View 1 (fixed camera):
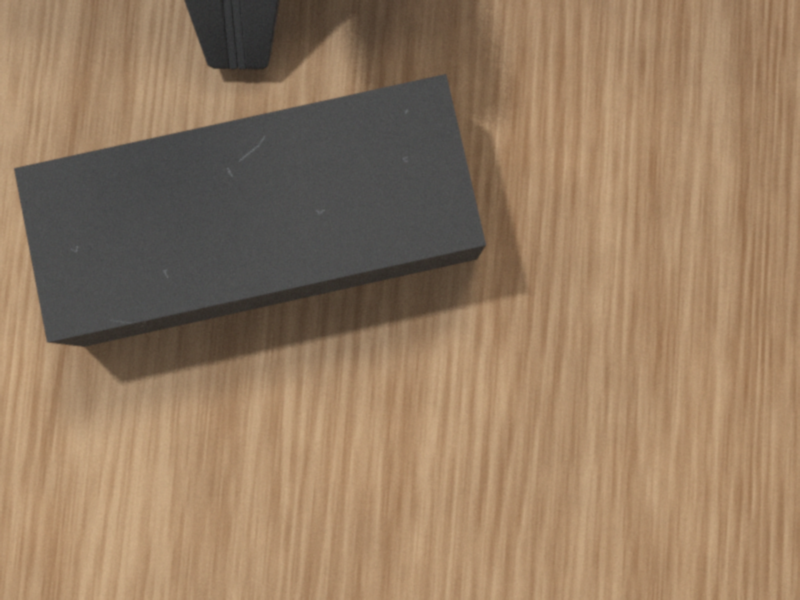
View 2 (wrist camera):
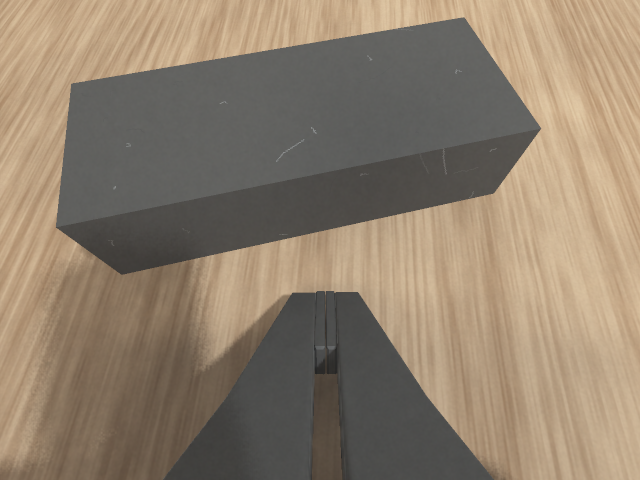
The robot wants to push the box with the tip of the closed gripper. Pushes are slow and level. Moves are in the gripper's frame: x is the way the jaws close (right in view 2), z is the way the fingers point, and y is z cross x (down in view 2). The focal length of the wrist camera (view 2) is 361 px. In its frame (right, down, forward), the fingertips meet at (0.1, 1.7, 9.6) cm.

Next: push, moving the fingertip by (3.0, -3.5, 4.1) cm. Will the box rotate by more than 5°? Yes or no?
Yes

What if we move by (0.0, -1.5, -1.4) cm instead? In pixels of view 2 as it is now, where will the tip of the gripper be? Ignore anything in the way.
(325, 275)

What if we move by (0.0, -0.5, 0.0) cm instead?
(325, 286)
